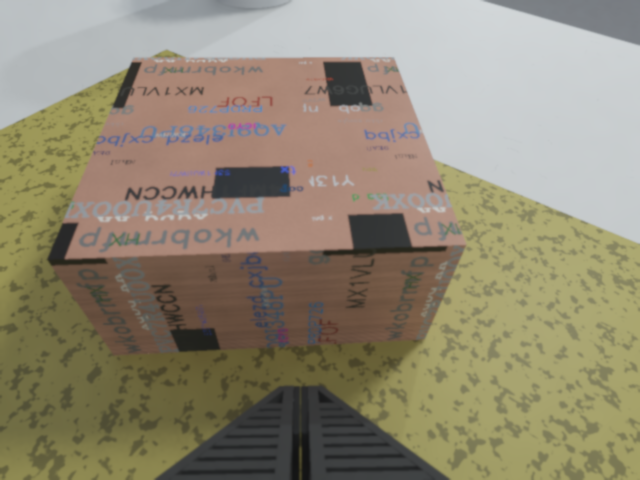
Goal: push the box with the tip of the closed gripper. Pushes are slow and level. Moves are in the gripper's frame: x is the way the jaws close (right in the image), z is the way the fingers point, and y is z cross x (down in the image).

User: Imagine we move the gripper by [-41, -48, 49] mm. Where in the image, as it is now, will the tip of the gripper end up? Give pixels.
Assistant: [204, 247]

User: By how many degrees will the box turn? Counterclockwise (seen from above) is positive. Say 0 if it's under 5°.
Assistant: -22

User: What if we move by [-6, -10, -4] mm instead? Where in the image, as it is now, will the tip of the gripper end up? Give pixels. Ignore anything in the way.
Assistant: [280, 380]

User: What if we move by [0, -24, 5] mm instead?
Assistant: [301, 328]

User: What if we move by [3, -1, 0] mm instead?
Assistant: [309, 402]

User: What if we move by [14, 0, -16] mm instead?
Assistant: [349, 430]

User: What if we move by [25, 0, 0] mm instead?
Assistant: [375, 405]
